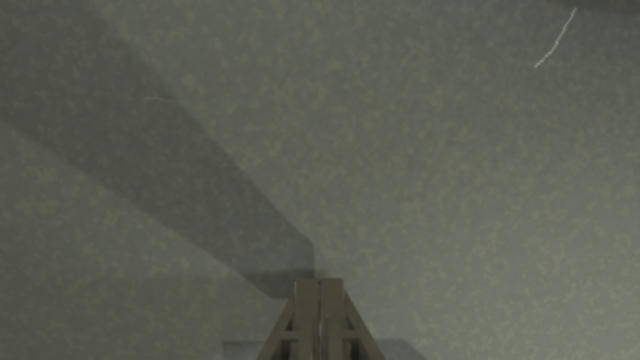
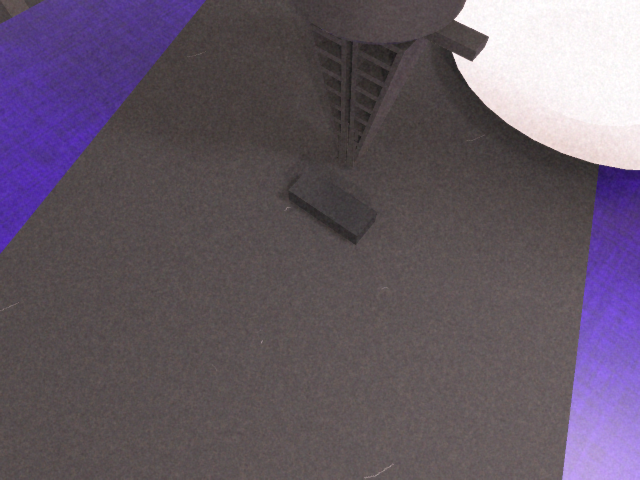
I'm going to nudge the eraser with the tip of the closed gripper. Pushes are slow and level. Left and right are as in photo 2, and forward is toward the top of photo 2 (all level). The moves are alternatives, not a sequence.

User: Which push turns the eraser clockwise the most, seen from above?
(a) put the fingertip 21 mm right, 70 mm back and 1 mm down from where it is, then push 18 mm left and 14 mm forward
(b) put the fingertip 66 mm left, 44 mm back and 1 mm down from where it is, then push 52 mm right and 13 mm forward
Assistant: (b)
